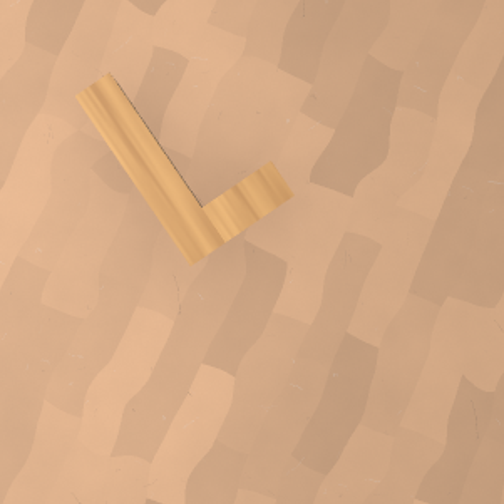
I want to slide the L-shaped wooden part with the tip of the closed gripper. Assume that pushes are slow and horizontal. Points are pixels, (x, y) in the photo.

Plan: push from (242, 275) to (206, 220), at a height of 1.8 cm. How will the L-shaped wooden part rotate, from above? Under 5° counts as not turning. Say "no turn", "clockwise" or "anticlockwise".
no turn
